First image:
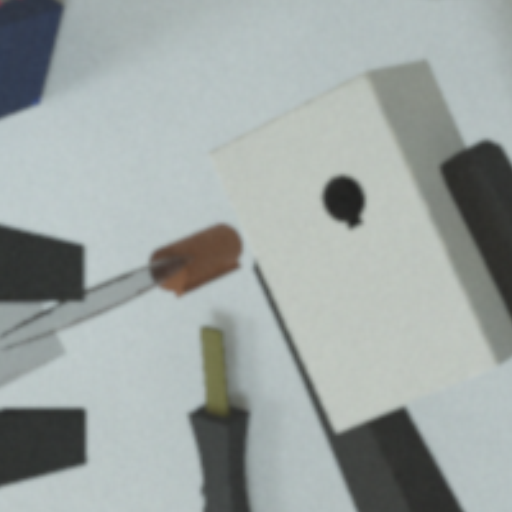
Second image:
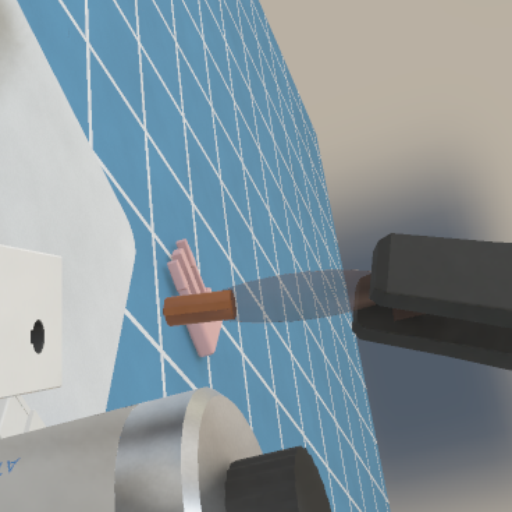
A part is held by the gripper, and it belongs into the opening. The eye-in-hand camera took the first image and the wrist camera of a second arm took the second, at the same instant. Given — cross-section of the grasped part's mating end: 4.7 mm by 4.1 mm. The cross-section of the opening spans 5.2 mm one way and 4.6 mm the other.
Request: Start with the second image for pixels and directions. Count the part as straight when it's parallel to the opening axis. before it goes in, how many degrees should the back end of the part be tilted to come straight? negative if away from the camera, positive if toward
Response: -2°

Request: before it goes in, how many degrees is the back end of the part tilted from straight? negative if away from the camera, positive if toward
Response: +2°

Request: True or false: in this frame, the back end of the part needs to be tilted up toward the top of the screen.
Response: False

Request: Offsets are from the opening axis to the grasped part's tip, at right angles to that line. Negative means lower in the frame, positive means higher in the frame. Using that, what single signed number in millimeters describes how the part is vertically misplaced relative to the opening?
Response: +3 mm
